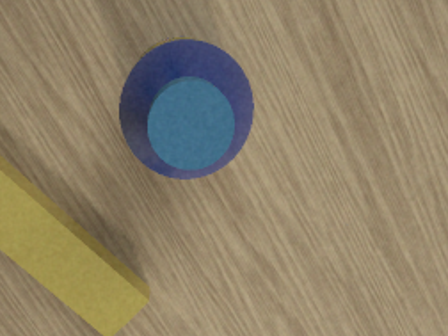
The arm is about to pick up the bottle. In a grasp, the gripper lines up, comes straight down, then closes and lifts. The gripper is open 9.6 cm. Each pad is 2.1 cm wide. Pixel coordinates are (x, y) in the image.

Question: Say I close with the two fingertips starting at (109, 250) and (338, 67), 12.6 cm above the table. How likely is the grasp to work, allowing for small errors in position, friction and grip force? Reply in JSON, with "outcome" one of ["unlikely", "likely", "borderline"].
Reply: {"outcome": "borderline"}
